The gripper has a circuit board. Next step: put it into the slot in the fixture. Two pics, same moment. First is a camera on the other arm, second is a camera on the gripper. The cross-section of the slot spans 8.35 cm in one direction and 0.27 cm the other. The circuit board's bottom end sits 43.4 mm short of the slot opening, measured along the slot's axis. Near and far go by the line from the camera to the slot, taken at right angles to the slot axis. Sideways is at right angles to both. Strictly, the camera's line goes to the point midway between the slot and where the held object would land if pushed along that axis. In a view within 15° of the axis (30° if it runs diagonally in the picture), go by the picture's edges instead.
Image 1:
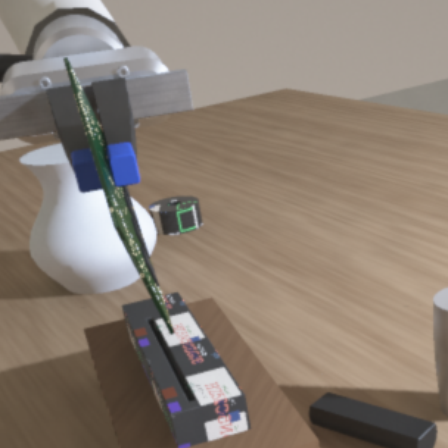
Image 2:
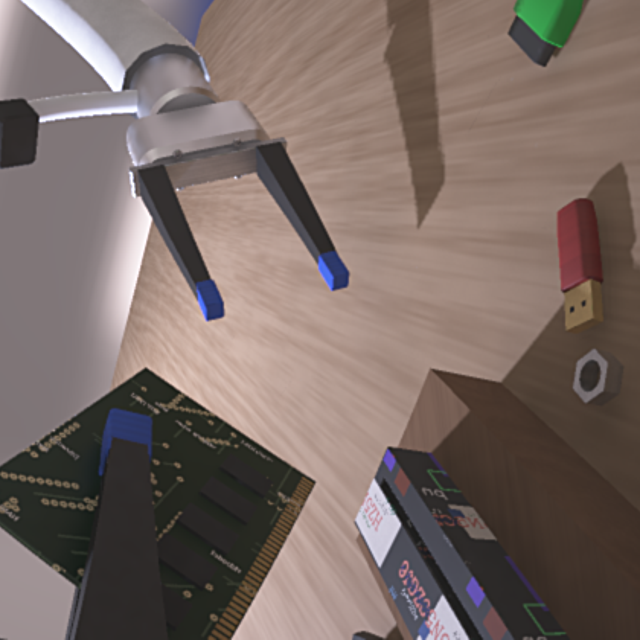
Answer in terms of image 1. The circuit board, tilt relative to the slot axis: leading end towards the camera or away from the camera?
away
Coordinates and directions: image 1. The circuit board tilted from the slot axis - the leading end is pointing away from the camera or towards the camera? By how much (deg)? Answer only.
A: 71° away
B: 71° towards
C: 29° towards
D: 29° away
D
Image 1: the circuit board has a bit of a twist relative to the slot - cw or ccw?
cw
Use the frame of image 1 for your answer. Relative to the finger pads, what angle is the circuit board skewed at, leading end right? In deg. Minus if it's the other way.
10
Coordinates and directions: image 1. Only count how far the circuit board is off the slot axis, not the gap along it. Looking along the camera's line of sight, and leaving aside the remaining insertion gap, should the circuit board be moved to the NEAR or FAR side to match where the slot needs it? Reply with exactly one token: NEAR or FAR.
NEAR
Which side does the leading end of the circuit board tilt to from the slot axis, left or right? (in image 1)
right
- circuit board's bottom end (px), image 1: [146, 252]
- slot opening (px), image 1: [168, 354]
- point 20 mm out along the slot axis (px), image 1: [158, 310]
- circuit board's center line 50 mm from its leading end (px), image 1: [97, 152]
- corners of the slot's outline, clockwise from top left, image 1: [146, 319], [152, 317], [195, 398], [188, 400]
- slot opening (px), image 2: [435, 570]
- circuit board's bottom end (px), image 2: [273, 562]
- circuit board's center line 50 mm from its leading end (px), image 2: [95, 438]
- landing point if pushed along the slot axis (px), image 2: [436, 577]
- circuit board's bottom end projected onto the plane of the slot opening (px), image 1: [169, 352]
